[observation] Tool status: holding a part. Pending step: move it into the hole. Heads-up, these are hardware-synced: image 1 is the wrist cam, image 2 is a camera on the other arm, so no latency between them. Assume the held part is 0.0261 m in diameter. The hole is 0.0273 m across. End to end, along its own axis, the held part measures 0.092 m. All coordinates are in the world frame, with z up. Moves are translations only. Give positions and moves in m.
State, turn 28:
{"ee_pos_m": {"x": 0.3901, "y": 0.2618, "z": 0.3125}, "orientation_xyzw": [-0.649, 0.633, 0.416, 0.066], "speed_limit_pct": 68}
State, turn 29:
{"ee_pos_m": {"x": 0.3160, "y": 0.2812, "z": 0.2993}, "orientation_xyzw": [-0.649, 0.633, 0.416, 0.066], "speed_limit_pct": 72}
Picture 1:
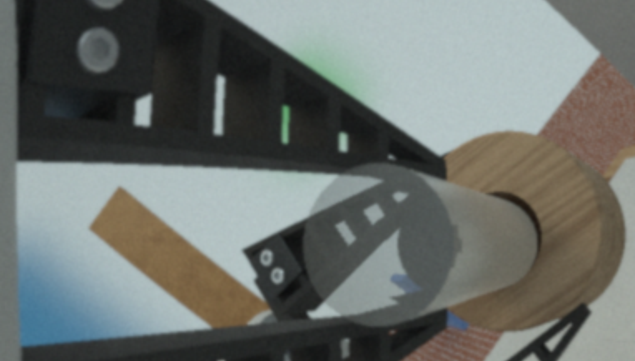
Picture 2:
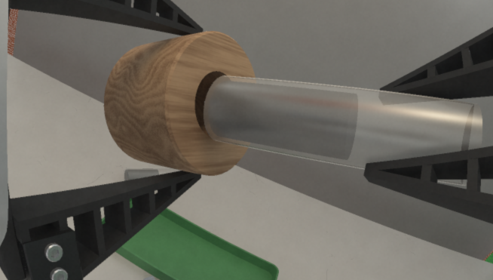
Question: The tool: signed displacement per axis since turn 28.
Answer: {"x": -0.0741, "y": 0.0194, "z": -0.0132}
